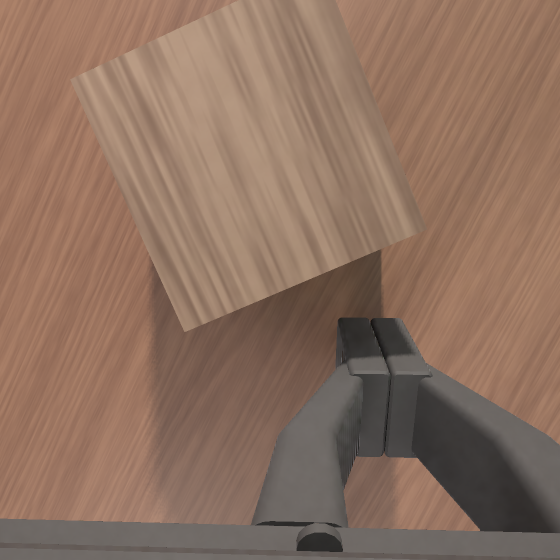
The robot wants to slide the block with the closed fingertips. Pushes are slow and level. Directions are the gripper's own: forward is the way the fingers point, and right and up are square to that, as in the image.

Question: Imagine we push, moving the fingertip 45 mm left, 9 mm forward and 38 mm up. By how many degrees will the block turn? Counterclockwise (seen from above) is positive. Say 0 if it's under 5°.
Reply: -38

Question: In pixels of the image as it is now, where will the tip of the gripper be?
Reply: (199, 204)

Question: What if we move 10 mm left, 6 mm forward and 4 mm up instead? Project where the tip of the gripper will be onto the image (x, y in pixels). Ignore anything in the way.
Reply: (327, 328)
